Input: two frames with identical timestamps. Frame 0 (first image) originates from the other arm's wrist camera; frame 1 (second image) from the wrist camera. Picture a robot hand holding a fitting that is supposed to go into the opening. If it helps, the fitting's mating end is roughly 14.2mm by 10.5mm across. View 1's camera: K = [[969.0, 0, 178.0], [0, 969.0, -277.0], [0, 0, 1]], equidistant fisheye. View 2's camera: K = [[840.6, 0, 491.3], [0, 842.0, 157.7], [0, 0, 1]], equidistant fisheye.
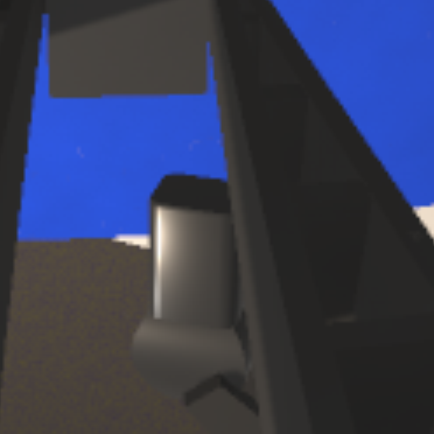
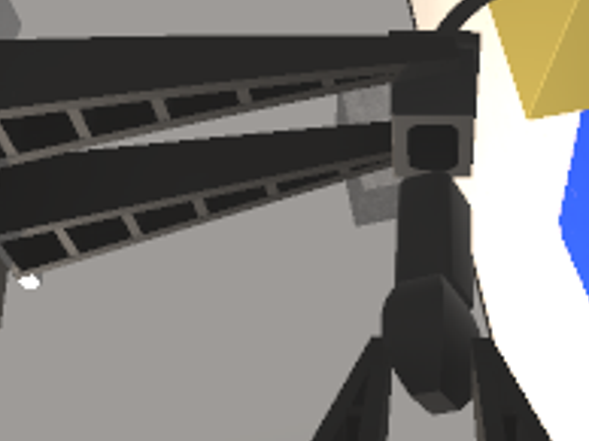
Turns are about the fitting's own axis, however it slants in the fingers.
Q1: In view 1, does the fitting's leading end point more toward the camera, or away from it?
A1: toward
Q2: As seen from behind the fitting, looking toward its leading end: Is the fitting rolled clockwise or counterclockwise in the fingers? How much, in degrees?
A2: 23 degrees counterclockwise
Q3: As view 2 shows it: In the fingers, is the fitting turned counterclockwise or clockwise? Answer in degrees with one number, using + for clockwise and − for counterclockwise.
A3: -23
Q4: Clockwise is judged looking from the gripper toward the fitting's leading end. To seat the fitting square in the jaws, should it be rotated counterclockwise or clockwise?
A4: clockwise
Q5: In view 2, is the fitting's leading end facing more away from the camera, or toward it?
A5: away
